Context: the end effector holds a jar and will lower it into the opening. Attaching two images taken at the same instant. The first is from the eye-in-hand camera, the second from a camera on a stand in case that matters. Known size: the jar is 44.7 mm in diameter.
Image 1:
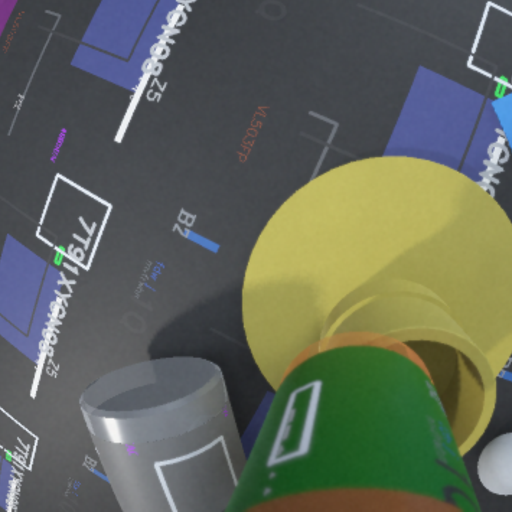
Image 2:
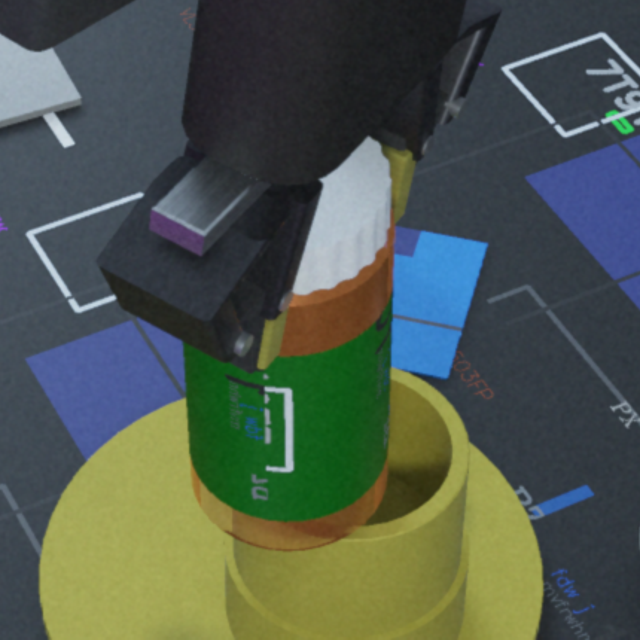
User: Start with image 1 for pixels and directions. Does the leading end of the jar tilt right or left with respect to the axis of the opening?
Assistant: Right

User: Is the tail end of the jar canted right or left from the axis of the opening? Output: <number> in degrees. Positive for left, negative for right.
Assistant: 2

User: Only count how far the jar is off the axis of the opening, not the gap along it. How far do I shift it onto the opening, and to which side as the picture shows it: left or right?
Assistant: 15 mm to the right

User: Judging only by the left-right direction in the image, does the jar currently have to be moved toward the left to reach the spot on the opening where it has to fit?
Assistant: No

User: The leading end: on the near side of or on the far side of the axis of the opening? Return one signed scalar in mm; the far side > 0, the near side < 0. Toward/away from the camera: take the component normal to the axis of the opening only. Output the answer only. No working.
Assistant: -9

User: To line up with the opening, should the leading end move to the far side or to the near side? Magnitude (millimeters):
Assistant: 9 mm to the far side

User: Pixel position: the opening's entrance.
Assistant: (409, 411)

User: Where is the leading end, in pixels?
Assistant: (355, 399)

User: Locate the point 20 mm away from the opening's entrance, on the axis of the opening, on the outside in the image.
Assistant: (421, 447)

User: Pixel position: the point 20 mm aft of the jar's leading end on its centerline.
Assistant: (354, 435)

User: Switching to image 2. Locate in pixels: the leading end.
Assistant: (288, 476)

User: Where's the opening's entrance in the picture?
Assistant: (350, 446)

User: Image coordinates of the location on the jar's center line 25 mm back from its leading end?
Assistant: (287, 406)

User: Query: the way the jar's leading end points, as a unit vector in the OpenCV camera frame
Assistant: [0.04, 0.70, 0.71]

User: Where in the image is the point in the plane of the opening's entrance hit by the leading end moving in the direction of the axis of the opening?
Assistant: (288, 479)

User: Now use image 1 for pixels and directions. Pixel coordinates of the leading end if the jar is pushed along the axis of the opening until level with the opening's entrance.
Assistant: (355, 397)

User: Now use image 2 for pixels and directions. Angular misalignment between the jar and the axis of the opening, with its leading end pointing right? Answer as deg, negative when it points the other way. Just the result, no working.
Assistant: 1

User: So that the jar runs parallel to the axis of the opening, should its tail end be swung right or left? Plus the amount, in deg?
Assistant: 1 degree right
